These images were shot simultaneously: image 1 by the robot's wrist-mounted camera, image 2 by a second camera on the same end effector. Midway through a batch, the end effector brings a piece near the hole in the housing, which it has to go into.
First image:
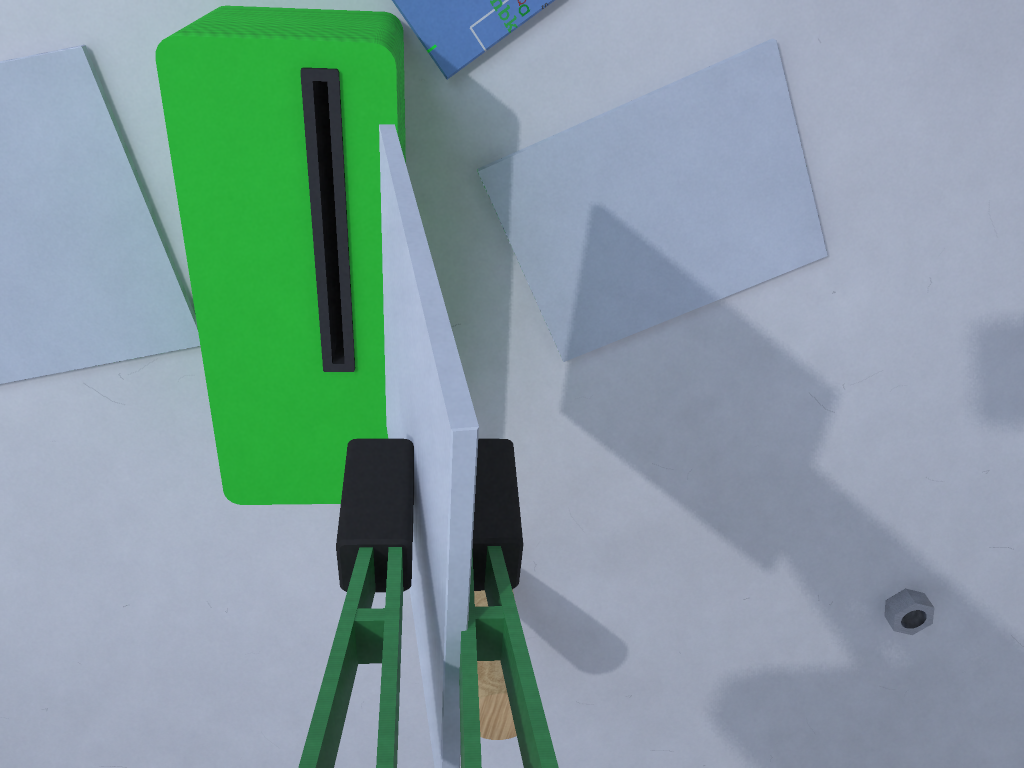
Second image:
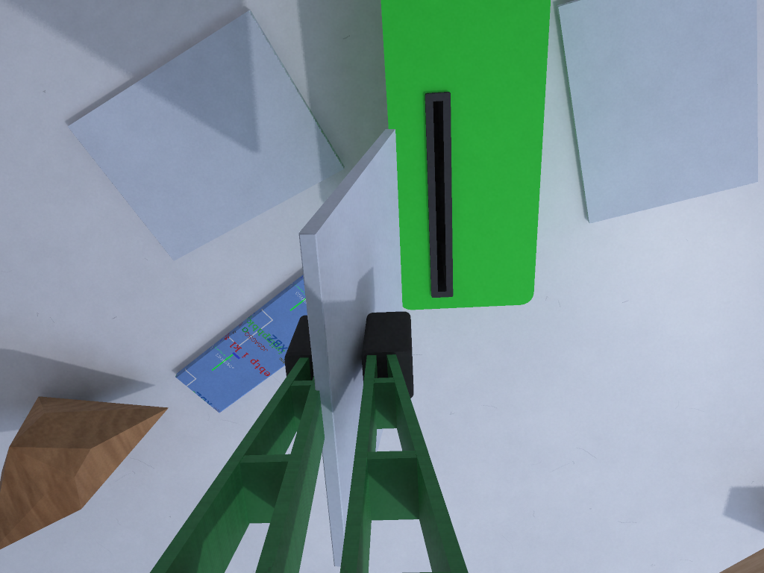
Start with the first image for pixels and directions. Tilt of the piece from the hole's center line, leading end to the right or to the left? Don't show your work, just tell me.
left
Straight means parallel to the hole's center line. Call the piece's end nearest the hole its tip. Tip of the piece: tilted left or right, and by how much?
Left by 8°
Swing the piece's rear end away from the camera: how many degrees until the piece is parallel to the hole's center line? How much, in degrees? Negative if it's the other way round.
-3
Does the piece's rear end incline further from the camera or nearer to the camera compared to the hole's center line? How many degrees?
further, 3°
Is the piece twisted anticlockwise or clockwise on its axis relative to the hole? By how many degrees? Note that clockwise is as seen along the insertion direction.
0°
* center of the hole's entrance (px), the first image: (330, 234)
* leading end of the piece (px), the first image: (390, 291)
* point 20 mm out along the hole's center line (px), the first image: (320, 268)
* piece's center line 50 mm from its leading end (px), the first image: (418, 447)
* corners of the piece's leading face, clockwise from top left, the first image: (379, 125), (394, 125), (398, 422), (386, 423)
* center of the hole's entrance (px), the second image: (440, 203)
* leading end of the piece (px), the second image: (395, 245)
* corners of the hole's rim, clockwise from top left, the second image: (433, 101), (443, 100), (446, 291), (437, 291)
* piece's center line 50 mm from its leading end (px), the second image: (365, 320)
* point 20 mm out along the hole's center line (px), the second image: (444, 226)
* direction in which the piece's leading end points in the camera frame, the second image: [0.15, -0.40, 0.90]
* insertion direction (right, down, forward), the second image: [0.02, -0.48, 0.88]
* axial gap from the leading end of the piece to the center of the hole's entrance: 32 mm
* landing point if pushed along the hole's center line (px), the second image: (395, 206)
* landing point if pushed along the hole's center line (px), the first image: (396, 235)
